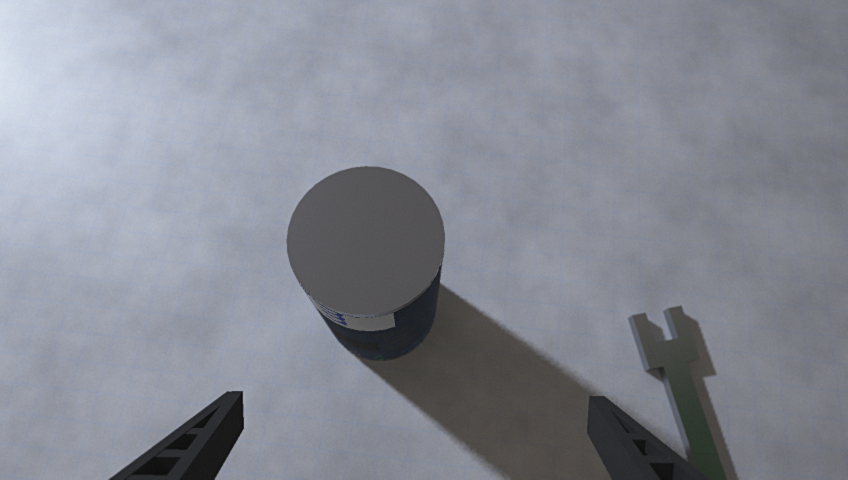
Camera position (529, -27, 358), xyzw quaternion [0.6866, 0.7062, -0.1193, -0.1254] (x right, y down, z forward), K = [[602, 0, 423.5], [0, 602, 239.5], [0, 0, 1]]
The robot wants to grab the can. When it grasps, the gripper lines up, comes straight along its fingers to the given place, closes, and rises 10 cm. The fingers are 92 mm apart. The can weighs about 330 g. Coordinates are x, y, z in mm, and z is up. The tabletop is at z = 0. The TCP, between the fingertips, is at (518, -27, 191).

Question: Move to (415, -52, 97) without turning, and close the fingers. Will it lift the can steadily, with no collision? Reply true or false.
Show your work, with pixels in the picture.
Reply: Open fingertips: (270, 196) and (465, 199)
Their height above the table: 97 mm
Way in: clear.
The fingers overlap it by 32 mm from their tips.
Width at the pads: 63 mm
Once gripped, the pads press on it about 15° from head-on.
Weight: about 330 g
Center of mass: (375, 278)
The pads can hold that.
Answer: true

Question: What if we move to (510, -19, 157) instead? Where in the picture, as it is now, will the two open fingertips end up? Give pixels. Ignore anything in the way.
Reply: (299, 392) and (582, 396)

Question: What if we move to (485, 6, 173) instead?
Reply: (376, 307) and (668, 311)

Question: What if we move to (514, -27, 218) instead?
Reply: (213, 381) and (618, 387)

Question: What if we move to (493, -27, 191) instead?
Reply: (254, 316) and (582, 321)

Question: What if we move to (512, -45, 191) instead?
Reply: (178, 385) and (519, 389)

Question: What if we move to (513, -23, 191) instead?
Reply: (258, 392) and (599, 397)

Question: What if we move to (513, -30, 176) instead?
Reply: (248, 397) and (562, 401)
